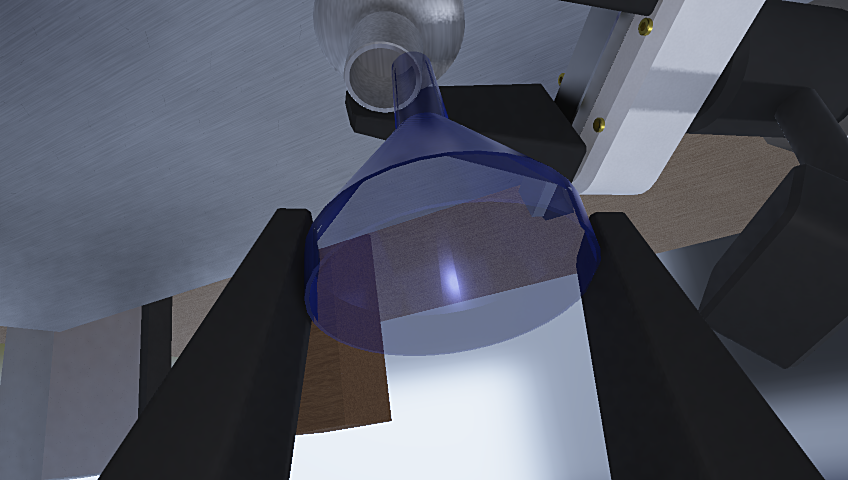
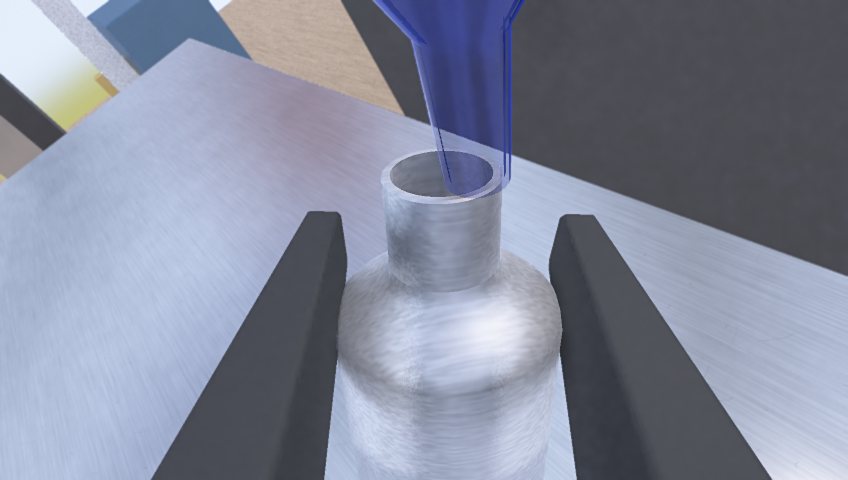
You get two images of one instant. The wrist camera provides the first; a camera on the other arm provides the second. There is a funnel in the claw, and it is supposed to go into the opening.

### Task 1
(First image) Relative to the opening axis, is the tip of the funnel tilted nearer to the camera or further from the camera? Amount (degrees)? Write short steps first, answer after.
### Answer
Tip at (411, 69)
50 mm back along its center line: (440, 218)
If it were straight, that would be at (404, 196)
The difference has a component of 22.4 px further from the camera
At about 3.61 px/mm, that's 22.4 / 3.61 = 6.2 mm
Its back end leans asin(6.2 / 50) = 7° that way, so its tip points nearer to the camera
Answer: 7° nearer

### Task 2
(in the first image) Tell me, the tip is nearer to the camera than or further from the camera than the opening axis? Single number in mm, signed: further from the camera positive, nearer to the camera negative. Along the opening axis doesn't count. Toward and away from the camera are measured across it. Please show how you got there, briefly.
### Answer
The first image: tip at (411, 69), opening at (382, 79)
The second image: tip at (477, 177), opening at (441, 172)
Let g be the gap along the axis, d the offset away from the first image's camera, and s the offset to the right in the first image
s ≈ 7.4 mm
In the first image it looks -3.7 mm out along the axis: 0.5 g + 0.86 d - 0.04 s = -3.7
In the second image it looks -1.1 mm out along the axis: 0.9 g - 0.03 d - 0.44 s = -1.1
Solving: g = 2.2 mm, d = -5.2 mm
Answer: -5.2
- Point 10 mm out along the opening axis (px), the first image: (380, 99)
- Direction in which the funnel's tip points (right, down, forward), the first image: [-0.13, -0.81, 0.58]
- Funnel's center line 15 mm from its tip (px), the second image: (467, 93)
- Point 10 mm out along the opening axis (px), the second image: (439, 116)
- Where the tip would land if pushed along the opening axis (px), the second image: (477, 189)
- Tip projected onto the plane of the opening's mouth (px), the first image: (411, 64)

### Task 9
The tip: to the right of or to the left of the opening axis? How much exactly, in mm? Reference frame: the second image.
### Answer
6.1 mm right
